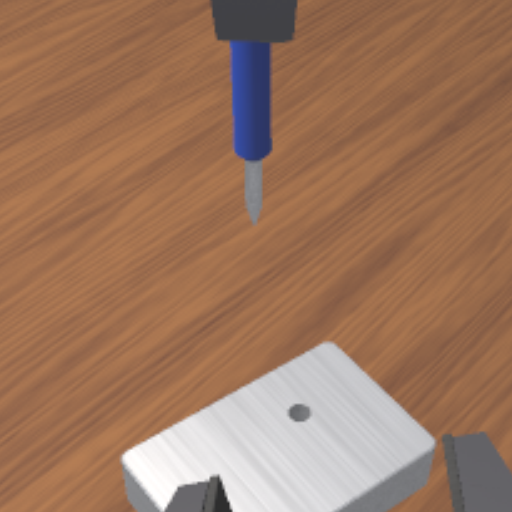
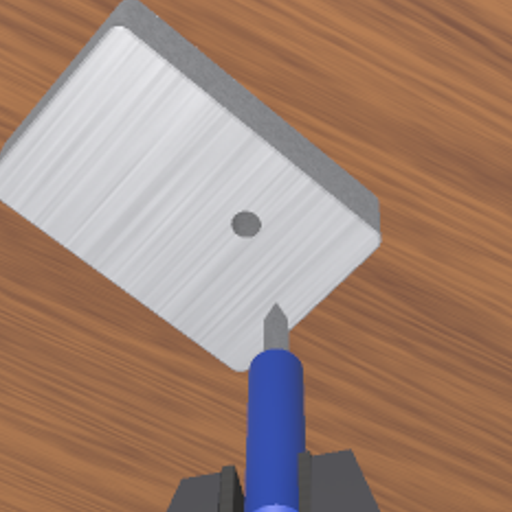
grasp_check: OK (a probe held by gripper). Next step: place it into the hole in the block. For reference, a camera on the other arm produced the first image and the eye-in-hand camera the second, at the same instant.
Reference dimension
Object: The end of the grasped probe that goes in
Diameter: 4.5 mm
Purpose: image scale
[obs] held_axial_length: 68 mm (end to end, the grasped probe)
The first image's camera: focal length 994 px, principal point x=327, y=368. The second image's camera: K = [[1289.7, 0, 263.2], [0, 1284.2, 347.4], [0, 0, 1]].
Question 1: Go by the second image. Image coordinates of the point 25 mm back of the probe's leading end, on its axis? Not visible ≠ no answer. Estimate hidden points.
x=276, y=375

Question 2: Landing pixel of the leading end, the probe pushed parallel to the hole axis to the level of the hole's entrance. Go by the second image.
x=287, y=161

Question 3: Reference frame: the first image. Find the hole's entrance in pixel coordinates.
x=299, y=413

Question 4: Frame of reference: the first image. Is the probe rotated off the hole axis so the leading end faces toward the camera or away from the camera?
Toward

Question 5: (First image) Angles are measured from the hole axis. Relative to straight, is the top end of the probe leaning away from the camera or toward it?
It leans 3 degrees away from the camera.

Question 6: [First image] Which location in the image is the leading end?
x=254, y=224

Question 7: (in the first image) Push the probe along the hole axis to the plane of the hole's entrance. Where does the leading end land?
x=253, y=380

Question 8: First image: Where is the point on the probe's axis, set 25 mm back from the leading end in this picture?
x=252, y=144

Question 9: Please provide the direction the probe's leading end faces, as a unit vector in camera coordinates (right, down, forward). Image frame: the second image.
[0.01, -0.52, 0.85]

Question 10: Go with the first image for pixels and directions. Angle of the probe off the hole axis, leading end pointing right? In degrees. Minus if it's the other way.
1

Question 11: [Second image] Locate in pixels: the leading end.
x=276, y=304

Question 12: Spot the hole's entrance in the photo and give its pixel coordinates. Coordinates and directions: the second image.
x=246, y=224

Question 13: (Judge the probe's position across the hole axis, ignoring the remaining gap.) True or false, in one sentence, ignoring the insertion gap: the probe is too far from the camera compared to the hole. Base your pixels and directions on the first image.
True, it is too far from the camera.

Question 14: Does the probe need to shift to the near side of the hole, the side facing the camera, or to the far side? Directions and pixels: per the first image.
near
